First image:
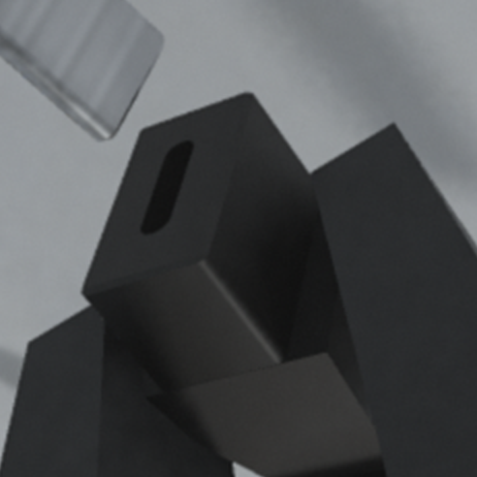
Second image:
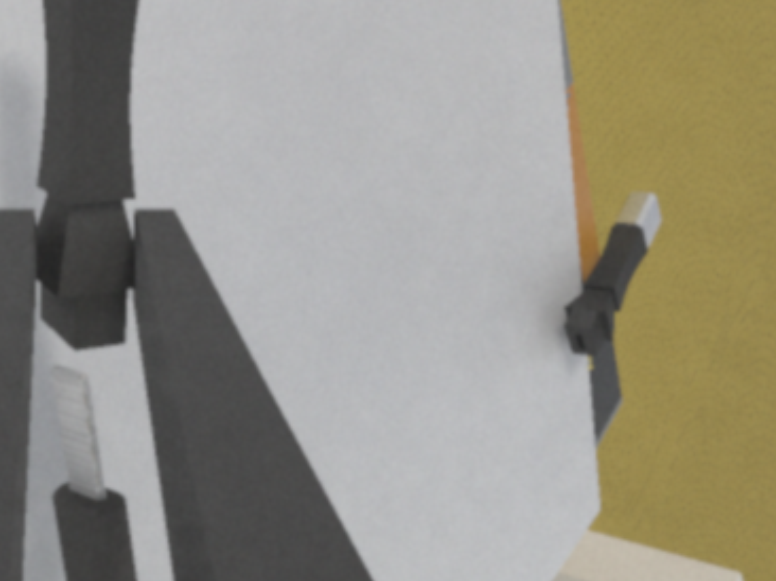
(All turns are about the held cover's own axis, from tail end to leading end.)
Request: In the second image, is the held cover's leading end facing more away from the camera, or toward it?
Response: away

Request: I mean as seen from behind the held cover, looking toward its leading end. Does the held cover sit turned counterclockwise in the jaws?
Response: yes

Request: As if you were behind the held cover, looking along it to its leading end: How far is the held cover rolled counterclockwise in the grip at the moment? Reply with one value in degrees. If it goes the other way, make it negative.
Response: +22

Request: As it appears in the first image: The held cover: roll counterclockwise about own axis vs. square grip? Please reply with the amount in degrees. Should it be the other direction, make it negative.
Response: -22
